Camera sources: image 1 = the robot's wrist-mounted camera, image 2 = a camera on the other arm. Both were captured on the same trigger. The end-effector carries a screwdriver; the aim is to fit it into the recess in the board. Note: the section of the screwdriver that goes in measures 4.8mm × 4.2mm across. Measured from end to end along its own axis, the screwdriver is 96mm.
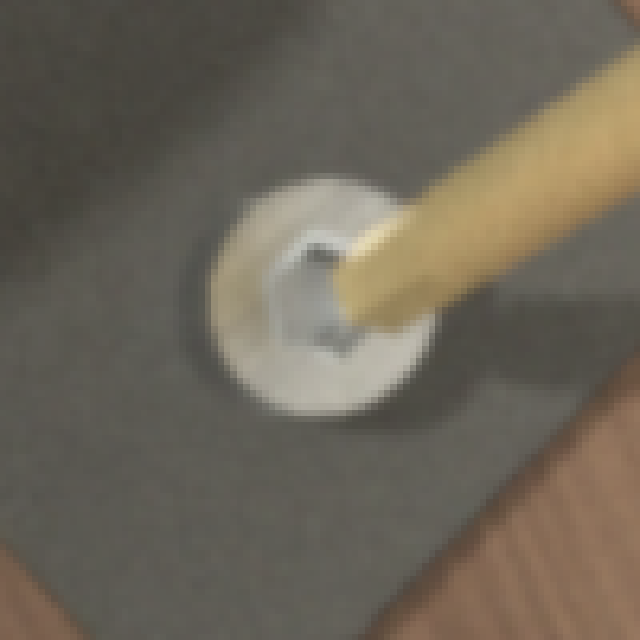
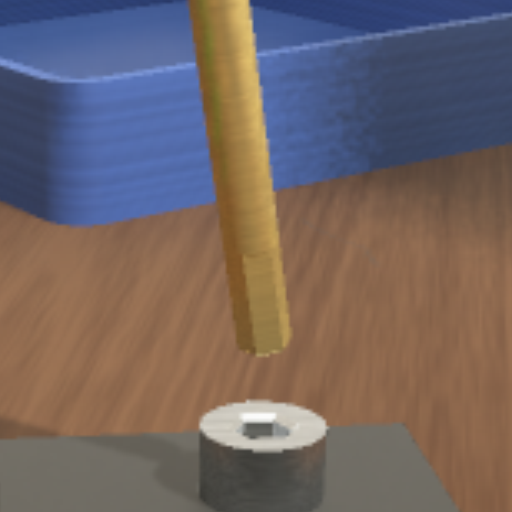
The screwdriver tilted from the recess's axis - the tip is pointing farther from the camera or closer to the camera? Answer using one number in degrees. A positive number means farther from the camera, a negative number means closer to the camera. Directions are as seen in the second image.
7
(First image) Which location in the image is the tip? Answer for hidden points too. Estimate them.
(377, 287)
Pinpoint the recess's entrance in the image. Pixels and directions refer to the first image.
(326, 295)
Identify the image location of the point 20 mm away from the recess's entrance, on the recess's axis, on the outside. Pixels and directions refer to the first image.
(463, 270)
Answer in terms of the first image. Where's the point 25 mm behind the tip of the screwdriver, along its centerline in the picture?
(606, 140)
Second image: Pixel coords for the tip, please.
(264, 345)
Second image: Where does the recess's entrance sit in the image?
(263, 425)
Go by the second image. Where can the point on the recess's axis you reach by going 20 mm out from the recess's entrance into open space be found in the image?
(270, 210)
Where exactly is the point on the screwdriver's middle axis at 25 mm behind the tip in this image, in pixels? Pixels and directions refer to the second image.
(228, 76)
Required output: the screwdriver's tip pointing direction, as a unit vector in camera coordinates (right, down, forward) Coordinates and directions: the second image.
[0.20, 0.86, 0.47]
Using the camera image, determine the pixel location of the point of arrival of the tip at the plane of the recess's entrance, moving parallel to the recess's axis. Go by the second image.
(262, 425)
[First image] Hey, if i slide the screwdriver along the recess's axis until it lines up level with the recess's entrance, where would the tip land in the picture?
(328, 296)
